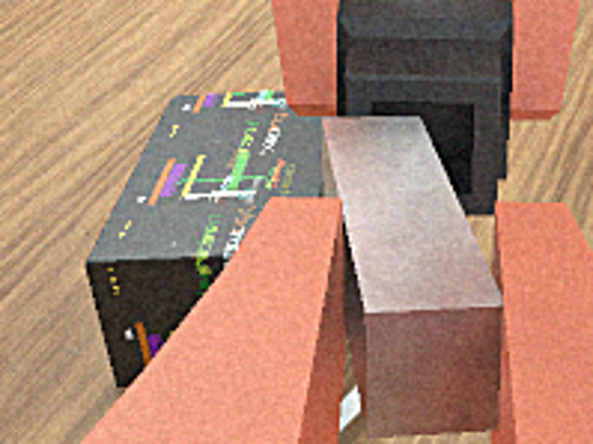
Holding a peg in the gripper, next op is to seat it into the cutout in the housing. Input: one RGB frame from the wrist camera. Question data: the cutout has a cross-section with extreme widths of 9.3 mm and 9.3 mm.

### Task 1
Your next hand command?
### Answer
Tilt the peg's rear end 8 deg left and 7 deg away from the camera, pivoting on its tip. Move the peg 5 mm right and 1 mm away from the camera. Then push it straight in.
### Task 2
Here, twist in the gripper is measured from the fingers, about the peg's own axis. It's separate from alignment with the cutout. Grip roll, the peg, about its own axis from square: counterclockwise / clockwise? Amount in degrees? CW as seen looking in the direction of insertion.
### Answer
0 deg
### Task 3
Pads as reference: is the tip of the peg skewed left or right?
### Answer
left
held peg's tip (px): x=370, y=163
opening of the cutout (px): x=422, y=148
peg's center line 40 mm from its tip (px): x=432, y=361
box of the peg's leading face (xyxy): [321, 115, 419, 210]
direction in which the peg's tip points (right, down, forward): [-0.18, -0.36, 0.92]
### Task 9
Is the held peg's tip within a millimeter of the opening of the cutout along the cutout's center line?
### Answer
no
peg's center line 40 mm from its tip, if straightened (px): x=340, y=429
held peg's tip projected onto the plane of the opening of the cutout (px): x=373, y=138
